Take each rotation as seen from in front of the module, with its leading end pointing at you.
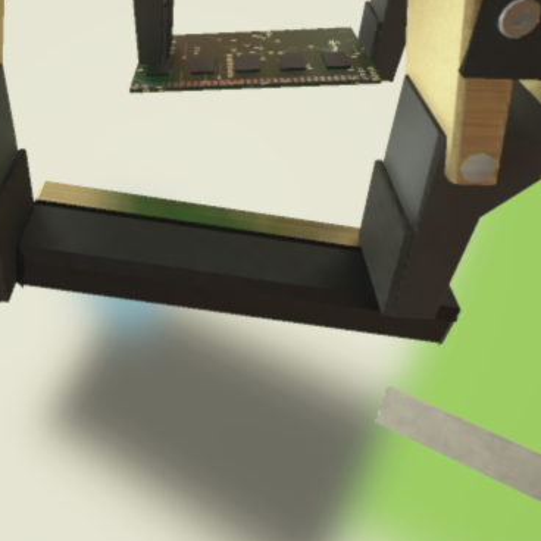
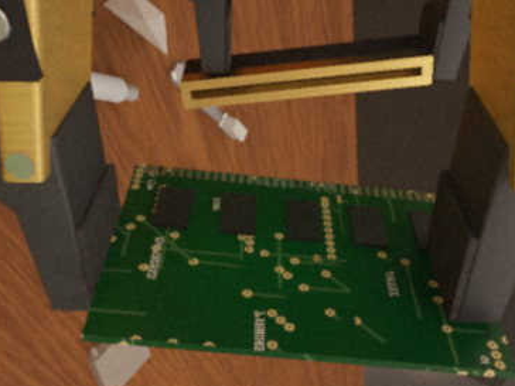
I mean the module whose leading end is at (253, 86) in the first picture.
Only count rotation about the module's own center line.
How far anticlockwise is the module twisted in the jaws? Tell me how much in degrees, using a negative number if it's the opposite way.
6

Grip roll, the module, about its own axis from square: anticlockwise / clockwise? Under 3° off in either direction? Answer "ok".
Anticlockwise
